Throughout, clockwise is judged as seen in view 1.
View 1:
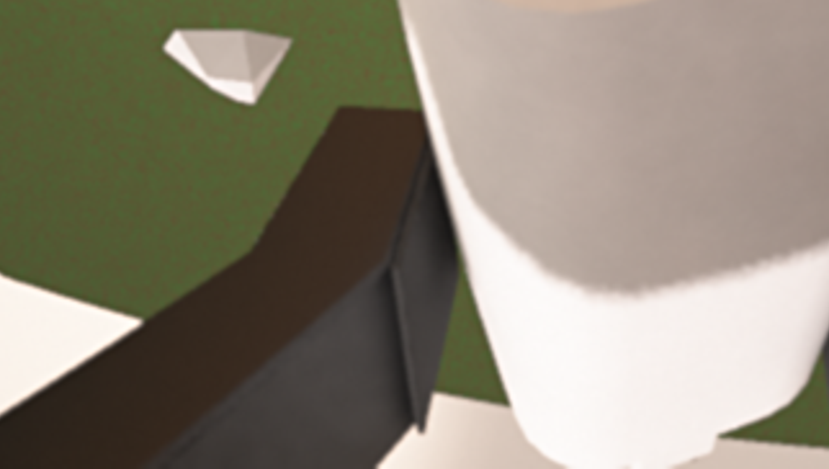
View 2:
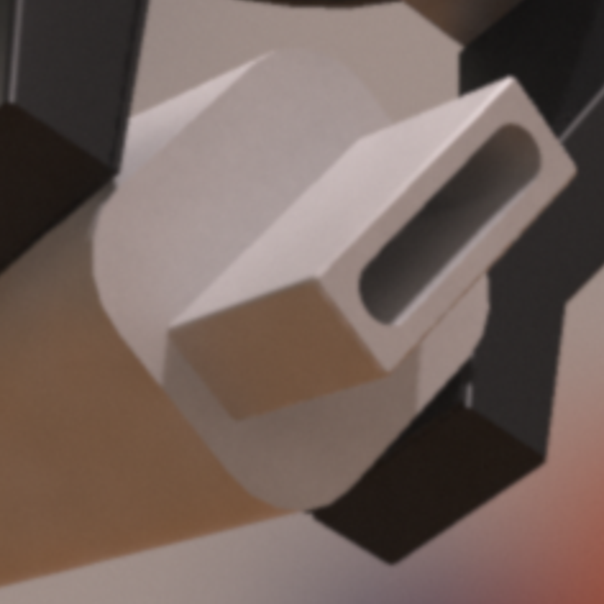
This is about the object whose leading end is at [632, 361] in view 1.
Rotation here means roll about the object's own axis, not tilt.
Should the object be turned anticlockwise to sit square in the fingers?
no
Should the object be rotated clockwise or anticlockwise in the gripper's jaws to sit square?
clockwise
